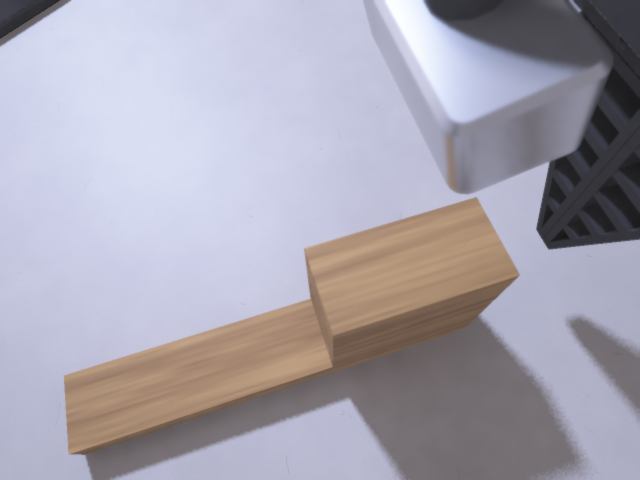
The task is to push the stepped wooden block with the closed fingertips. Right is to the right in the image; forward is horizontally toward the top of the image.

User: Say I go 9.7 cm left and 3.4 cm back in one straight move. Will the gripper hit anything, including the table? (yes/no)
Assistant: yes
